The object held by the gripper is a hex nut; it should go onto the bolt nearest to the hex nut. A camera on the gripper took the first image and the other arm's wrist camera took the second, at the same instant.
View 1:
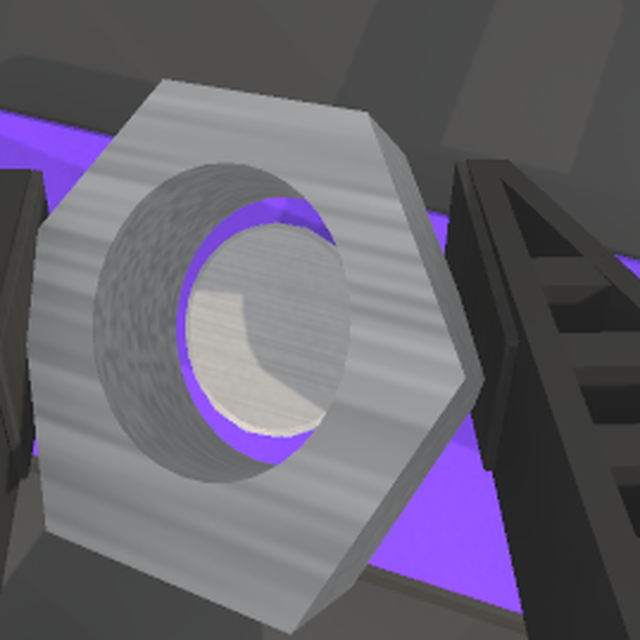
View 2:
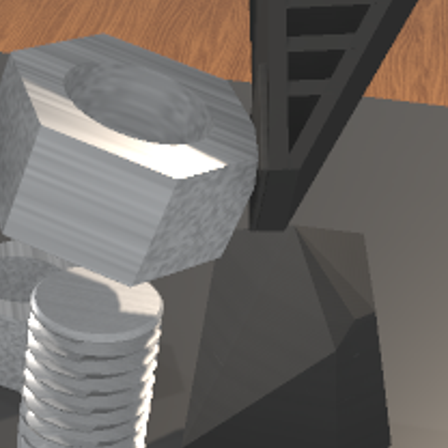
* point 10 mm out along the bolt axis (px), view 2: (104, 239)
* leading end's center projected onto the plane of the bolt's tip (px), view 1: (290, 326)
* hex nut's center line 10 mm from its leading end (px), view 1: (246, 314)
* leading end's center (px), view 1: (281, 321)
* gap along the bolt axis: 14.7 mm
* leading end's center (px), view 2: (96, 208)
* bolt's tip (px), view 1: (274, 323)
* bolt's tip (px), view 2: (97, 299)
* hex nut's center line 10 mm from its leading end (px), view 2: (120, 147)
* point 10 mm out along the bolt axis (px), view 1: (267, 320)
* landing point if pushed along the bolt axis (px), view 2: (86, 297)
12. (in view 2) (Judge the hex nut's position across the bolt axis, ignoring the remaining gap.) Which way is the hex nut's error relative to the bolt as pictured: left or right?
Left
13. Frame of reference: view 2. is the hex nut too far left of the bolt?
yes
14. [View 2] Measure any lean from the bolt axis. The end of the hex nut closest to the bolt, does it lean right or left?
It leans left.
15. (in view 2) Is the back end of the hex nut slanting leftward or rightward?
It slants rightward.
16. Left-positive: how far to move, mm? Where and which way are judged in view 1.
1.6 mm
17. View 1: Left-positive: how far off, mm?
-1.6 mm
